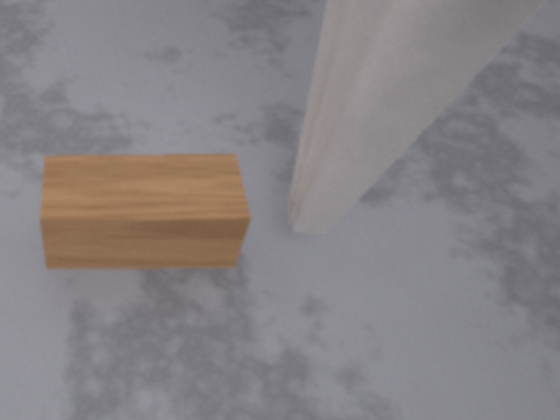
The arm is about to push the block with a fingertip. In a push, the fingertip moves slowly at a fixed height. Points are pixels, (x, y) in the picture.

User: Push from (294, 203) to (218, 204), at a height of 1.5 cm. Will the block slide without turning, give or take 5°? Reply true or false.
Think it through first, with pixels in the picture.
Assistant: In the picture, it goes mostly left.
The center of mass is at (140, 212). Projected to the push's height, it's at (140, 206).
The push's line passes through the center of mass.
Pushing left, through the center of mass, slides it with almost no turn.
Answer: true
